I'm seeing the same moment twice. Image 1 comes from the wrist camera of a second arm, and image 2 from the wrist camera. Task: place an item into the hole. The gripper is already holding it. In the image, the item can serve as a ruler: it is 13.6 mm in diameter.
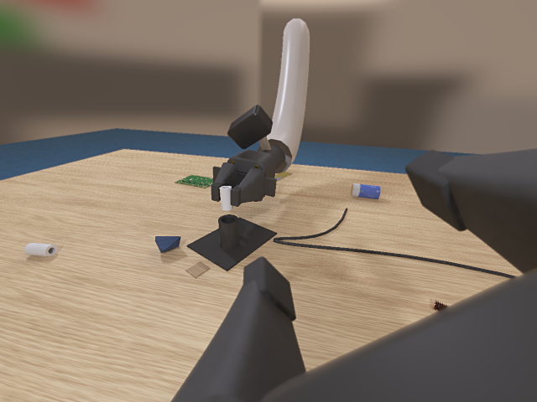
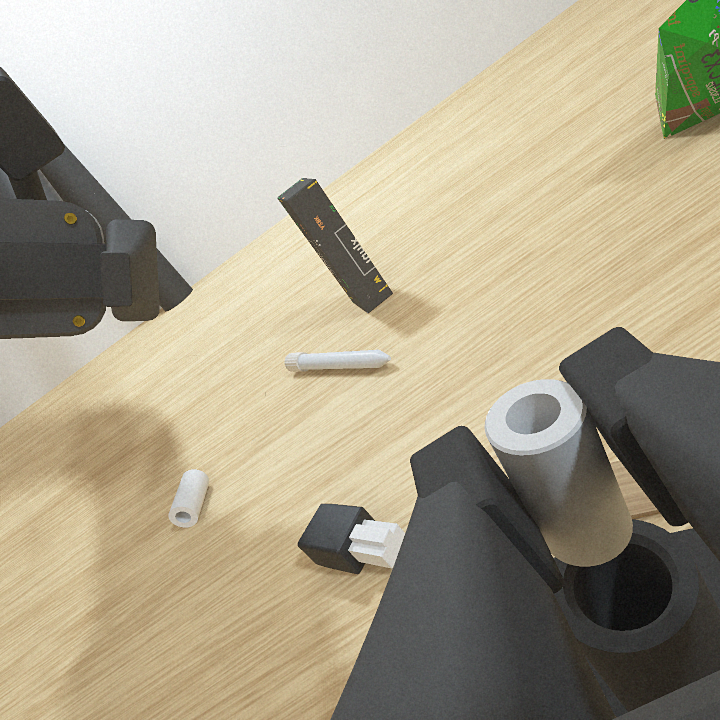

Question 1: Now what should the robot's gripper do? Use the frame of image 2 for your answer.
Tilt the item's back end 5° left and 3° farther from the camera, pivoting on its tip. Then slide it straight in.
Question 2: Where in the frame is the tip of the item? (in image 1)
(227, 208)
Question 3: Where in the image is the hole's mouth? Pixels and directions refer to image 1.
(228, 219)
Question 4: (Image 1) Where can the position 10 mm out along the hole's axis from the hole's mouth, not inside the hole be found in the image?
(228, 211)
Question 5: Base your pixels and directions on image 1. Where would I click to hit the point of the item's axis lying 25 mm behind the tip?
(225, 188)
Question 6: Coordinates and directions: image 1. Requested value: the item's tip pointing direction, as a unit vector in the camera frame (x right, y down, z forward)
[0.02, 0.94, 0.34]
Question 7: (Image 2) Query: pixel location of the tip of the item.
(585, 526)
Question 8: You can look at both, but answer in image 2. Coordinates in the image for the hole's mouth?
(617, 580)
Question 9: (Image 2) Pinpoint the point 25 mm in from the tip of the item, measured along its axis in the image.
(534, 417)
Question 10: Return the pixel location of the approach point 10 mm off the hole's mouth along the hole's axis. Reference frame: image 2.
(595, 545)
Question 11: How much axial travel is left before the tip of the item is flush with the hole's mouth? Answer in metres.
0.0145 m
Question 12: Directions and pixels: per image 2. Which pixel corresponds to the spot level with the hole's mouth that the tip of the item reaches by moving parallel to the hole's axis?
(617, 578)
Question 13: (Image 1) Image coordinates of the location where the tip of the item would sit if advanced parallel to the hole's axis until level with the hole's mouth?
(228, 219)
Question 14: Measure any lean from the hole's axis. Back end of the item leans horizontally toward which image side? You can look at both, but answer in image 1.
Left
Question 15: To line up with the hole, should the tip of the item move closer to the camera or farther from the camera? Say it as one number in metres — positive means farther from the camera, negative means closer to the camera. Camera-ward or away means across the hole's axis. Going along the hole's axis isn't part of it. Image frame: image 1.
0.0002
